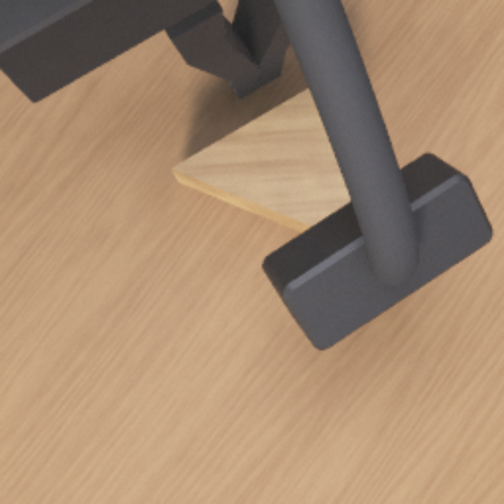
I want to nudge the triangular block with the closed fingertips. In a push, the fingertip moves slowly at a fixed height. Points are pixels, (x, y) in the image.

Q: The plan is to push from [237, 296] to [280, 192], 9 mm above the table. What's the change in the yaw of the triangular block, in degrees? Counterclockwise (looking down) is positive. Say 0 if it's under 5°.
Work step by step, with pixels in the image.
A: In the image, it goes mostly up.
The center of mass is at [289, 167].
The push's line passes through the center of mass.
Pushing up, through the center of mass, slides it with almost no turn.
Answer: 0
